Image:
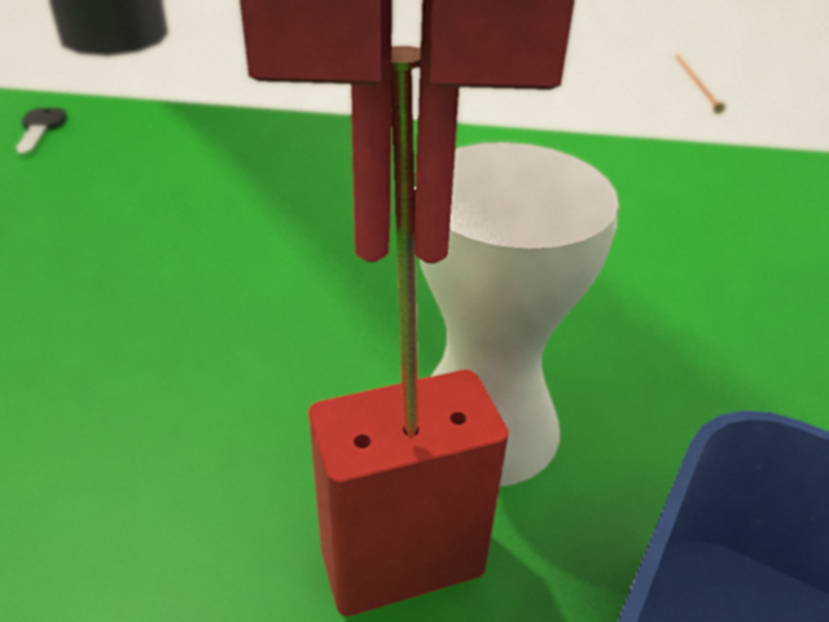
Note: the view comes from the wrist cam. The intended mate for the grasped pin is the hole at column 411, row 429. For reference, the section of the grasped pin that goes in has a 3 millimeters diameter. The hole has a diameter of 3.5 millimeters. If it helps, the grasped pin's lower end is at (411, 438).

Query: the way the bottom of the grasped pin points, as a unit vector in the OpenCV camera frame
[0.01, 0.78, 0.62]
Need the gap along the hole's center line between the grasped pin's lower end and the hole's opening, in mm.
1.6
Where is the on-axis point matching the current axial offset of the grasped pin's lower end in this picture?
(411, 424)
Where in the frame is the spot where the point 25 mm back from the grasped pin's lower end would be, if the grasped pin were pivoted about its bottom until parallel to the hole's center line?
(415, 343)
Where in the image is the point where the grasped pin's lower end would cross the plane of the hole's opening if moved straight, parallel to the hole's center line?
(411, 444)
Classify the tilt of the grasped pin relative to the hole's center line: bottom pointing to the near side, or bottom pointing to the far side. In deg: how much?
1° to the near side
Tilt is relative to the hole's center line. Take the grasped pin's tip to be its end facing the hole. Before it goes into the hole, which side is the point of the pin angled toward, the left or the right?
It's angled toward the right.
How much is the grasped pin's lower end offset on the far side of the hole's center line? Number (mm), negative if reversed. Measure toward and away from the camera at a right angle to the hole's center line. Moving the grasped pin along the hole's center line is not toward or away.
-3.7
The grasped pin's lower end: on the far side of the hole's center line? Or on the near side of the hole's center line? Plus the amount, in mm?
3.7 mm to the near side
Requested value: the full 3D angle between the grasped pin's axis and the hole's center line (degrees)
3
